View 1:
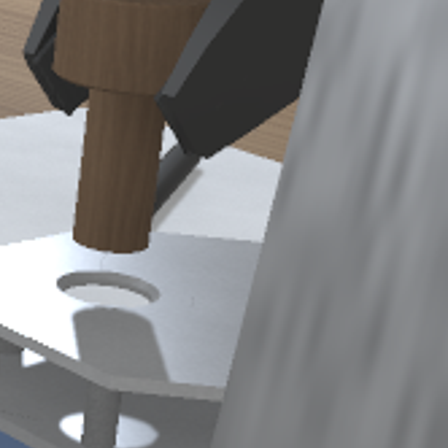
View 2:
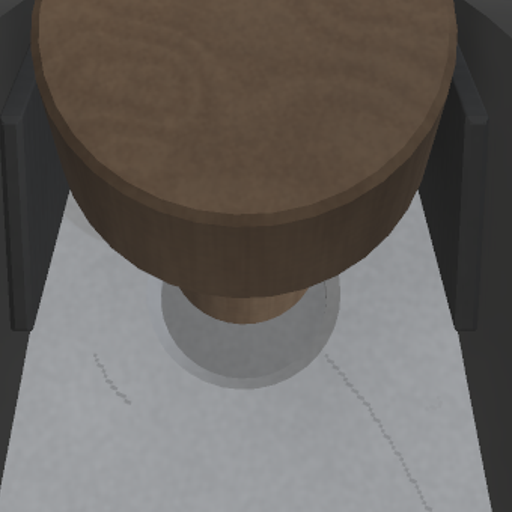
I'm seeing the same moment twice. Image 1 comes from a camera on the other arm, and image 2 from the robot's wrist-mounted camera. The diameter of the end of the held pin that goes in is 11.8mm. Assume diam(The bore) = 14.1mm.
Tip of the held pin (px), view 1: (110, 240)
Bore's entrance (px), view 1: (107, 288)
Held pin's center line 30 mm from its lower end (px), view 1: (133, 51)
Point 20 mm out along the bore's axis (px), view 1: (123, 166)
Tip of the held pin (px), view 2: (243, 250)
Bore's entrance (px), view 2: (243, 290)
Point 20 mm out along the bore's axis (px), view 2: (243, 207)
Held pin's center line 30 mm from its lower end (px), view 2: (243, 90)
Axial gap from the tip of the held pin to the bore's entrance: 8.1 mm
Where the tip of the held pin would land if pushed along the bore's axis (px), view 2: (243, 281)
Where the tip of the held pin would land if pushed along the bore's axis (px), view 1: (104, 289)

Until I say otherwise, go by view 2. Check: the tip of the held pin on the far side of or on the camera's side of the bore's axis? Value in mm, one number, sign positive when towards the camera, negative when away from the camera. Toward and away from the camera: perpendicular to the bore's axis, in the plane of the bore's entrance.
-0.8

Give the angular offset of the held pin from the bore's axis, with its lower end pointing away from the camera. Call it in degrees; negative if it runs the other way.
0

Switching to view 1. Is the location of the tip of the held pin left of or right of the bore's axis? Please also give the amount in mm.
Left, 0.6 mm
